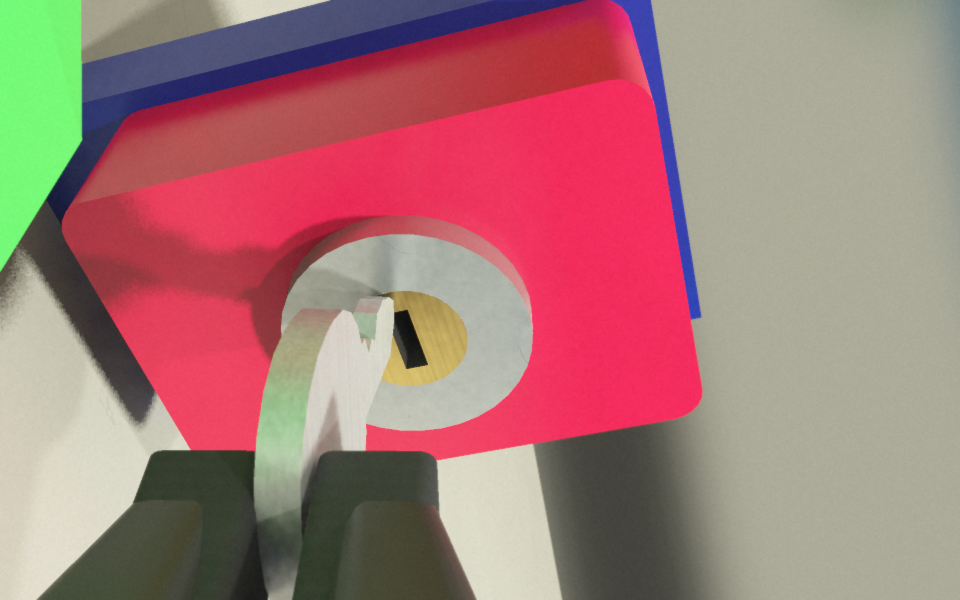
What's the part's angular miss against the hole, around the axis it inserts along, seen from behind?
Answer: 14 degrees clockwise
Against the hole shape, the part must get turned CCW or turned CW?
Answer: CCW
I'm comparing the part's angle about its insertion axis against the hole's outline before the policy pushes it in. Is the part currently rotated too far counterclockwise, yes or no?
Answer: No.
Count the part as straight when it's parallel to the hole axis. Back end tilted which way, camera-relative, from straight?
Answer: Toward the camera.
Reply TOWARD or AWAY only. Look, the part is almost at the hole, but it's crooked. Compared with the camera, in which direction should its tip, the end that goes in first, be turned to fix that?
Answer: TOWARD
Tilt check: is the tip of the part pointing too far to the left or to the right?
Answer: right
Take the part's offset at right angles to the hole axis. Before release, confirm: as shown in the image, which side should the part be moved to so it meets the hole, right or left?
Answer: Right
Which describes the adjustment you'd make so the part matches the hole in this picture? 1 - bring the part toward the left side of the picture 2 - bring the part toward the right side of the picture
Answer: 2
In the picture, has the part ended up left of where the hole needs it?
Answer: Yes
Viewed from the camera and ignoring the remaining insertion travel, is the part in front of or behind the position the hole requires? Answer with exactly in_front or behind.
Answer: in_front
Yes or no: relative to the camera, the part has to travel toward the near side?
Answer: No
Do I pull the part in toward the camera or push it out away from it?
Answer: Push it out away from the camera, 4 mm.
